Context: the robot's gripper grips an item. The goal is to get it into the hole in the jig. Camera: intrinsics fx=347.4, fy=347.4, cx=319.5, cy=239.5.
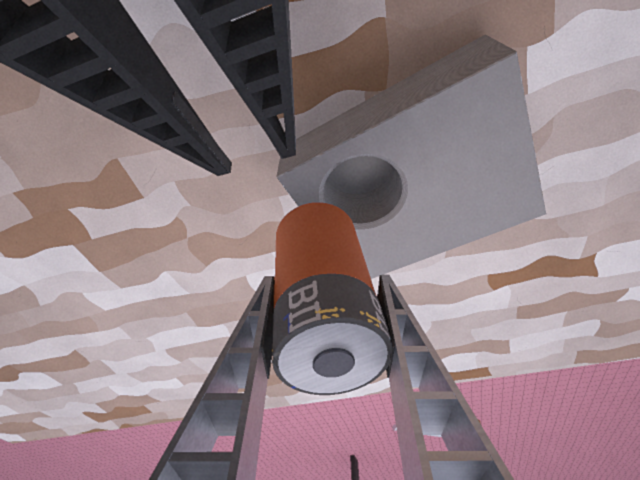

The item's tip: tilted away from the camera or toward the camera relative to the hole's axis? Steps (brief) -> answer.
If it were straight, the item would be seen about 40° from end-on
It's seen about 34° from end-on
Its back end leans 40 - 34 = 6° toward the camera, so its tip points away from the camera
=> away
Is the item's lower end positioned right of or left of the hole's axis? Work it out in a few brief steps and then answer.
Tip at [315, 237], hole at [363, 194]
Gap along the axis ≈ 13.6 mm
Pushed straight in, it lands at [316, 217]
Its miss has a component of 48.4 px left
Scale that way ≈ 2.31 px/mm
Offset = 48.4 / 2.31 = 21.0 mm
=> left
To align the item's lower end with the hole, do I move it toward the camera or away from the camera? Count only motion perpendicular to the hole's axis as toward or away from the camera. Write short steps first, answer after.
Tip at [315, 237], hole at [363, 194]
Gap along the axis ≈ 13.6 mm
Pushed straight in, it lands at [316, 217]
Its miss has a component of 19.3 px away from the camera
Scale that way ≈ 1.9 px/mm
Offset = 19.3 / 1.9 = 10.2 mm
=> toward
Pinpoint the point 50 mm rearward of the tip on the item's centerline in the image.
[328, 329]
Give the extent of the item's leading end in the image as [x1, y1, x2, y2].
[276, 202, 354, 267]
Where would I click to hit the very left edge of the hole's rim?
[323, 197]
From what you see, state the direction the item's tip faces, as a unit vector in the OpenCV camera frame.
[-0.09, -0.56, 0.82]
